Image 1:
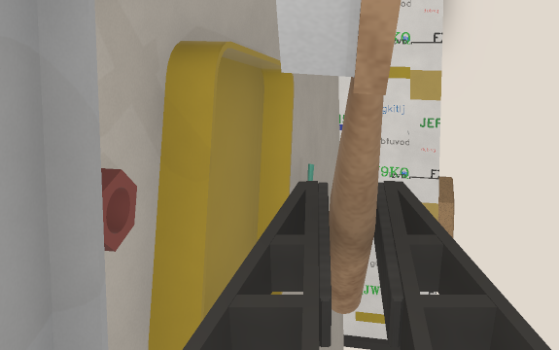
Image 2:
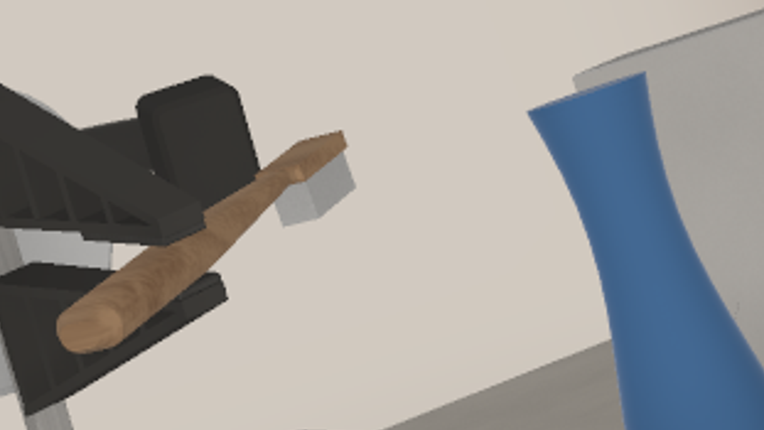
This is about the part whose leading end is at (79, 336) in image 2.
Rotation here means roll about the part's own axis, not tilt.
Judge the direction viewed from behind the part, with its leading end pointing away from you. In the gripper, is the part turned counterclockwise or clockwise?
clockwise
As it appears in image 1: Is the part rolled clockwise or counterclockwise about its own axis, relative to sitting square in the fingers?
clockwise
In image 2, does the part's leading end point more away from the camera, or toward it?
toward
